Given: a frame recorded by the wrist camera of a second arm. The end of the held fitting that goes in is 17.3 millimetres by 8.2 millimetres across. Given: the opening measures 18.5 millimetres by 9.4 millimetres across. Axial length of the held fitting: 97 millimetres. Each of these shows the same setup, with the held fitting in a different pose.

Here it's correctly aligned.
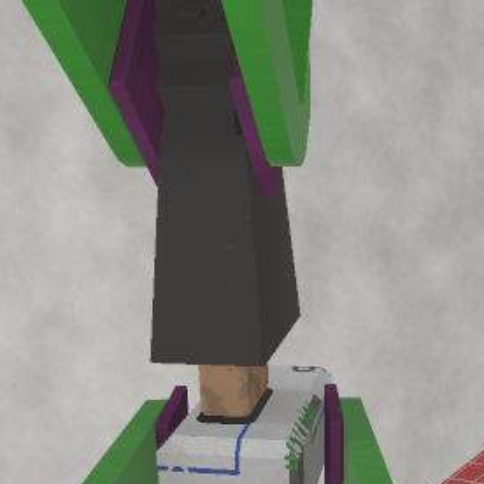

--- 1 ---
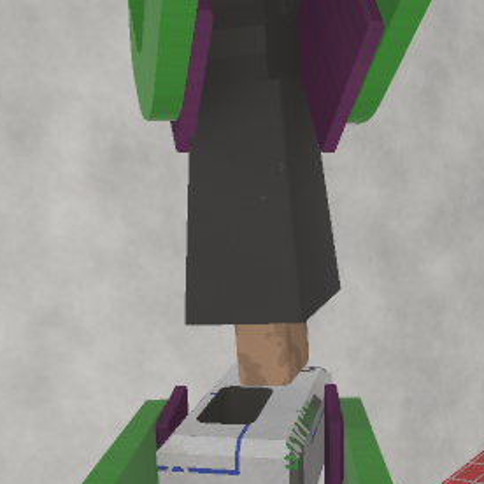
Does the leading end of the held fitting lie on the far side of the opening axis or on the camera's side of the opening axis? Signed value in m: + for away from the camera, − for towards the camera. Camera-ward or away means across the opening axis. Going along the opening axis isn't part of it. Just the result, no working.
-0.0045
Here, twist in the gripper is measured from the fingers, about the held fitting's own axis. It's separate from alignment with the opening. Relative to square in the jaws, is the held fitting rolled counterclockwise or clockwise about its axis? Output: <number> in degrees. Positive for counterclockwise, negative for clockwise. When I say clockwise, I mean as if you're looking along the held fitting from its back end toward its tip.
-31
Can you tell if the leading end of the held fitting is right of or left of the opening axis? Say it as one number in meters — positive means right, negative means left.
0.0068
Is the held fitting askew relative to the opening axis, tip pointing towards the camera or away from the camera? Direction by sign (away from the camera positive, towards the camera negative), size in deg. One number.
-4
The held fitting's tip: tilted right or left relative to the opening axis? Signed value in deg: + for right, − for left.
2
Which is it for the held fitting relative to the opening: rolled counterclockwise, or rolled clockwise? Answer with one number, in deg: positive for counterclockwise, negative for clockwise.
-3

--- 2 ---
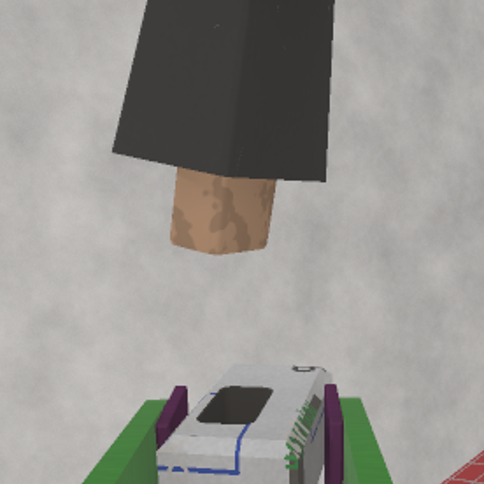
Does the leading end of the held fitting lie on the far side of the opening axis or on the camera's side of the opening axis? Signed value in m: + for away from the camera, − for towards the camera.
-0.0065
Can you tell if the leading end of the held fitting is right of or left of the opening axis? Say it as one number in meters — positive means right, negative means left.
-0.0014
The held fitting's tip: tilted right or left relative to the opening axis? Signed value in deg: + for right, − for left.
-10
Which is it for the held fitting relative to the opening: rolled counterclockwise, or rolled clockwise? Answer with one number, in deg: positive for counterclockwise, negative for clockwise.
-15

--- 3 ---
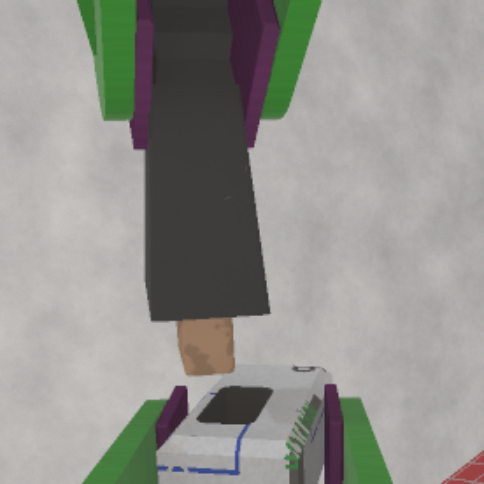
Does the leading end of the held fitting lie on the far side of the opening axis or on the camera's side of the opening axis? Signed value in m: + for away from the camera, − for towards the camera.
0.0022
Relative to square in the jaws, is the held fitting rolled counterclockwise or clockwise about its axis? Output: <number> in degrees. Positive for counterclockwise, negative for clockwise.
-4
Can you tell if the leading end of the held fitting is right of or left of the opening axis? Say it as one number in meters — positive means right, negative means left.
-0.0049
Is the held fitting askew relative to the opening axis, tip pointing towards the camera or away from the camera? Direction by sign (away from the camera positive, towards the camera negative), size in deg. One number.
0
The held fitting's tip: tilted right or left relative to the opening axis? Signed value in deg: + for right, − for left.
0
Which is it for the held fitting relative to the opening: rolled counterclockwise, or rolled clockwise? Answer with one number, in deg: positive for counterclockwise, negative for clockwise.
22

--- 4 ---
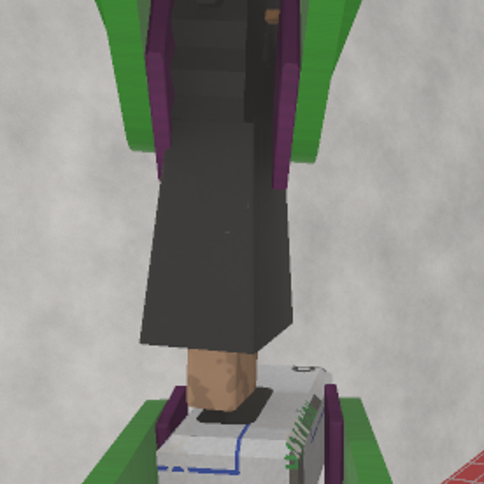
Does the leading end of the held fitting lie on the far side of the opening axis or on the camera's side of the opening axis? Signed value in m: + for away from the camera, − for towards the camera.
-0.0014
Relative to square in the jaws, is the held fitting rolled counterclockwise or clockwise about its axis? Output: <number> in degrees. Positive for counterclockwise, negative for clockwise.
-13
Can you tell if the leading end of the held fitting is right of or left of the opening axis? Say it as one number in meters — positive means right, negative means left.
-0.0023
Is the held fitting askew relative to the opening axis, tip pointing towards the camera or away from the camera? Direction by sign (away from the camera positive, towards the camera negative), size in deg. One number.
-5
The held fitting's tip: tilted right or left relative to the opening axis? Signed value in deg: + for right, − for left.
-5
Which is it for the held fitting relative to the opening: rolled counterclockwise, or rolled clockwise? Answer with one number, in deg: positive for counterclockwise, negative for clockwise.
0
